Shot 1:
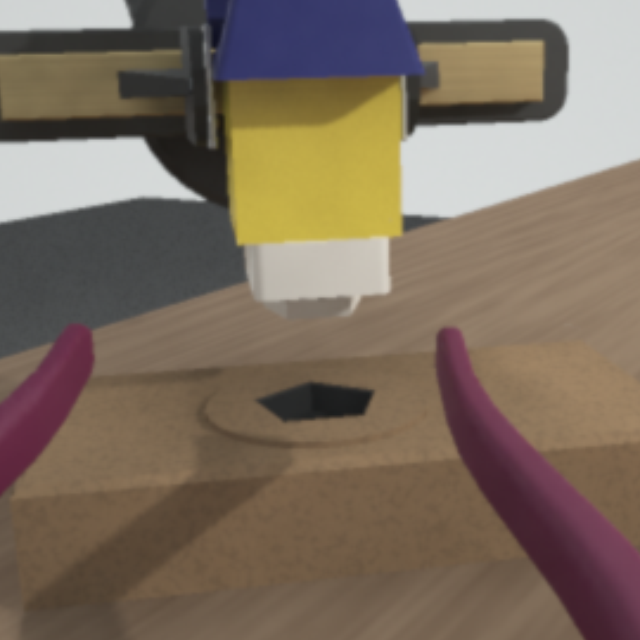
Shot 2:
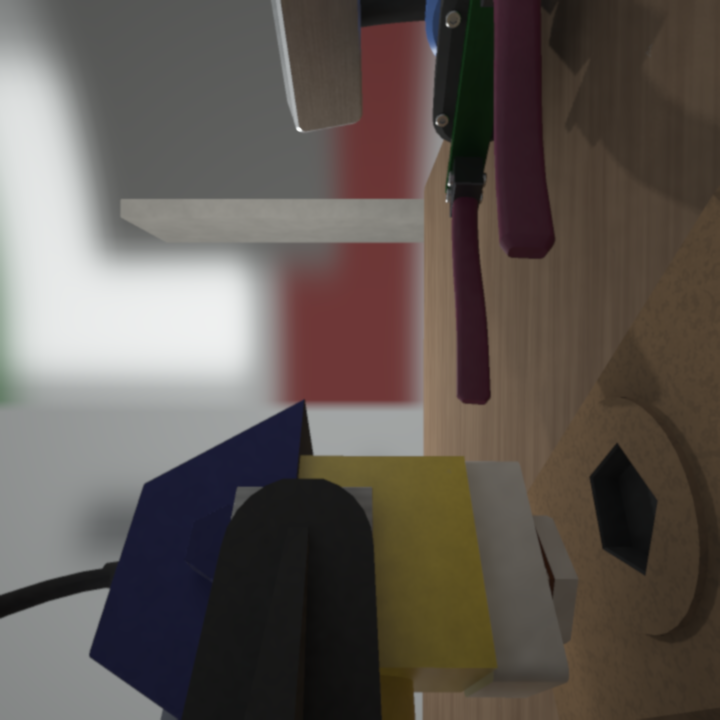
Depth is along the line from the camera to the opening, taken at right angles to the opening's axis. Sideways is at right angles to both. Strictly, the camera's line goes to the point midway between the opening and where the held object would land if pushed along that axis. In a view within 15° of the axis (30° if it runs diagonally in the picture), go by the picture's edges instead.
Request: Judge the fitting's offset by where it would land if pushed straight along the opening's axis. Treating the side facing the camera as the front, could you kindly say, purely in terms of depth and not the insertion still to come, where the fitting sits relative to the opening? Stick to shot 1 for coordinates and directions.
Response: Behind it
